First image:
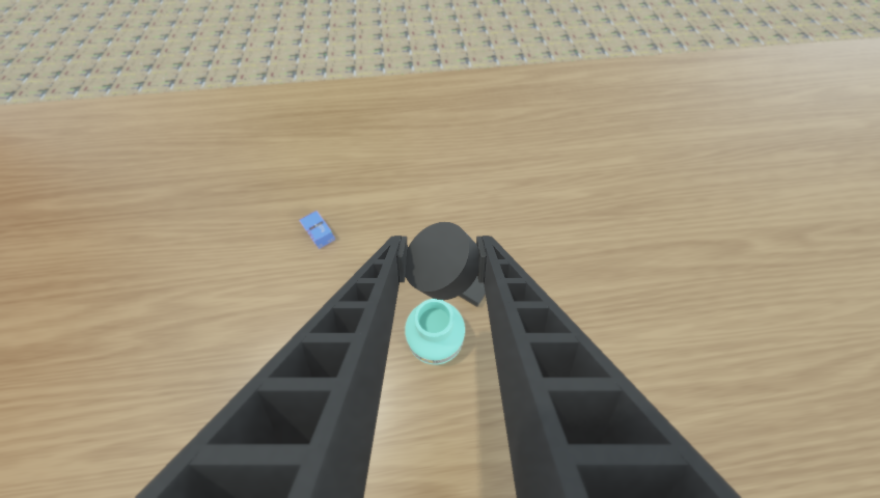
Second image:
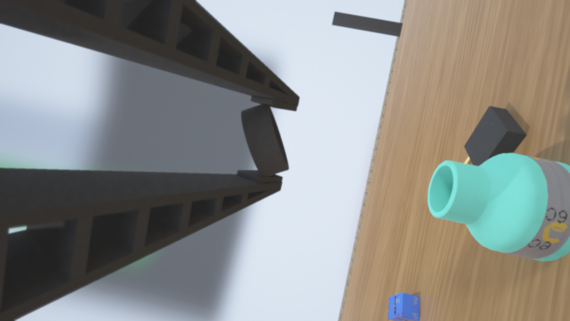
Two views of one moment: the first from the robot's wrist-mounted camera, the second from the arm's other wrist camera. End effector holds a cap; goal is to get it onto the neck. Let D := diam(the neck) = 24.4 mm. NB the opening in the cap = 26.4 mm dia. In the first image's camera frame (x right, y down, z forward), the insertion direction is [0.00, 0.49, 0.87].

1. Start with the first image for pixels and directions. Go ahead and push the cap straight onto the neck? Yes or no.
No. Tilt the cap's tail end 29° to the right, pivoting on its leading end. Shift the cap 7.6 mm to the left and 2.2 mm further from the camera. Then slide it straight on.

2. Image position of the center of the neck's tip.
[434, 316]

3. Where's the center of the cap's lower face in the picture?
[448, 266]

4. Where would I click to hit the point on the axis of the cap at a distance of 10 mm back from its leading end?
[436, 256]

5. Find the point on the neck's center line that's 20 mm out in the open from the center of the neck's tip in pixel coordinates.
[433, 305]

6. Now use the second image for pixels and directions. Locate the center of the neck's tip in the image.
[440, 188]

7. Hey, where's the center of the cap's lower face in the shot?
[278, 136]

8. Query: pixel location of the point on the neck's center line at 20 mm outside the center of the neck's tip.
[392, 178]

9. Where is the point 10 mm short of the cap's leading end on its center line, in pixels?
[256, 143]

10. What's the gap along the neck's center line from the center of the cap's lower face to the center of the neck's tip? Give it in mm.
70.8 mm

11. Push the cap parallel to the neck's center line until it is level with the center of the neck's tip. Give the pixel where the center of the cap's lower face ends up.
[447, 171]

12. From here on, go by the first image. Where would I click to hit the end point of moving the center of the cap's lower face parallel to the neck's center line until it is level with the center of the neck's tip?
[446, 320]
